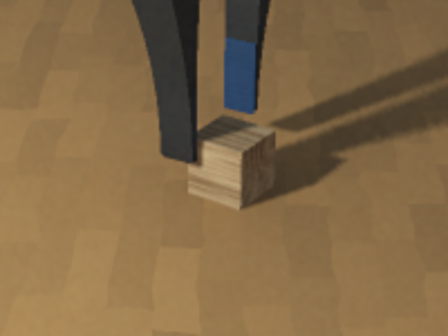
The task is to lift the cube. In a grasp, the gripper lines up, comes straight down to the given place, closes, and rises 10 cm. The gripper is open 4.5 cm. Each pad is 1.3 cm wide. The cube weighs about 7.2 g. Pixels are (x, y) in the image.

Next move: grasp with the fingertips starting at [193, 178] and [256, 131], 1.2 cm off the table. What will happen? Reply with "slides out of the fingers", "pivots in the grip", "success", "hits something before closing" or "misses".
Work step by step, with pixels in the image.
Way in: clear.
The fingers overlap it by 1.1 cm from their tips.
Width at the pads: 2.3 cm
Once gripped, the pads press on it head-on.
Weight: about 7.2 g
Center of mass: [231, 161], 0.4 cm horizontally from the middle of where it's gripped
The pads can hold that.
Answer: success
